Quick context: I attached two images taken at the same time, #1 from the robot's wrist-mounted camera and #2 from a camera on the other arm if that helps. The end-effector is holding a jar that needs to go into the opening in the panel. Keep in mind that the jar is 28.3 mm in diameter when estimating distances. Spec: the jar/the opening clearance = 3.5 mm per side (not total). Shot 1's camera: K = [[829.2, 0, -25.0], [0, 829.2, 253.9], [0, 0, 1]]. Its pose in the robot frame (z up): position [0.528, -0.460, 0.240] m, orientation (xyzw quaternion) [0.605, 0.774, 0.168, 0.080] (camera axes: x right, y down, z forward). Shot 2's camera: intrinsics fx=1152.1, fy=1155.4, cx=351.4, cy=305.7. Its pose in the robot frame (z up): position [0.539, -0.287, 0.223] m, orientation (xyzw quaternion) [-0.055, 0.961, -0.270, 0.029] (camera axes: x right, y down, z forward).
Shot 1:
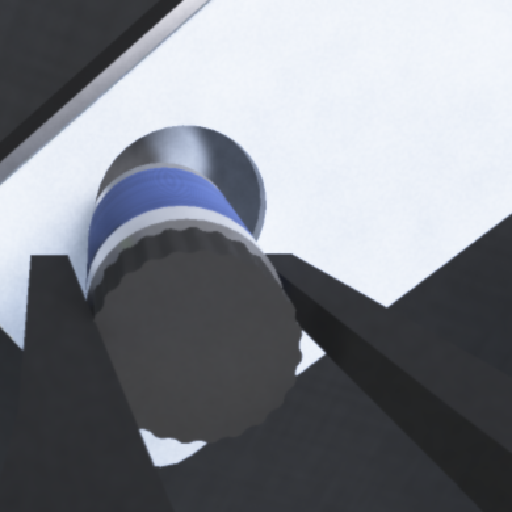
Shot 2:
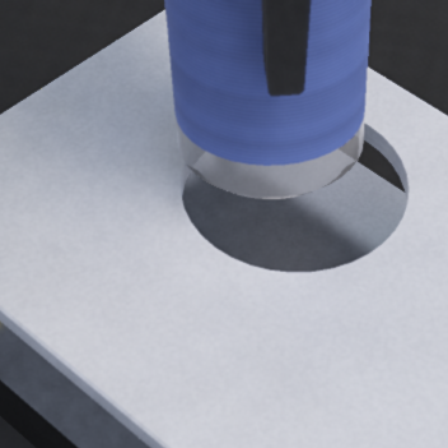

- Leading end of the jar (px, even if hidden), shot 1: (159, 230)
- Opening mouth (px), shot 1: (180, 211)
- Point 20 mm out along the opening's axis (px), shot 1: (205, 235)
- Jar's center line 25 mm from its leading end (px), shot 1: (169, 264)
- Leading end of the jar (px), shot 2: (271, 148)
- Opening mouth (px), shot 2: (295, 183)
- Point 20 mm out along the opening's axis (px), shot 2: (297, 85)
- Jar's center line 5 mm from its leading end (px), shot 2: (270, 121)
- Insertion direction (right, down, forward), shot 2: [-0.06, 0.60, 0.80]
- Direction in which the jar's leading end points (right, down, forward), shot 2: [-0.03, 0.70, 0.71]
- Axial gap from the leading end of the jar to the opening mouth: 3.1 mm
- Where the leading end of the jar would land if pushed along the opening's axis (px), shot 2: (271, 162)
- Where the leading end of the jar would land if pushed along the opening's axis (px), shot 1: (155, 226)
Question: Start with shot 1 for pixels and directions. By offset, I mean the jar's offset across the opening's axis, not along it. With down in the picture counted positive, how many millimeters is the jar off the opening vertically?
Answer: 3.3 mm
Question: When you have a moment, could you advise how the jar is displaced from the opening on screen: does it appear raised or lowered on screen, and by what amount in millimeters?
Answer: Lowered, 3.3 mm
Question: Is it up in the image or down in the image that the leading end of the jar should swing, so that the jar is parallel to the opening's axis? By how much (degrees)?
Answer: 0.2° down
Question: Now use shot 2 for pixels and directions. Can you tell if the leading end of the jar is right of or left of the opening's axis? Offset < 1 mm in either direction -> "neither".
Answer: Left
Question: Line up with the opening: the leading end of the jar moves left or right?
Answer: Right
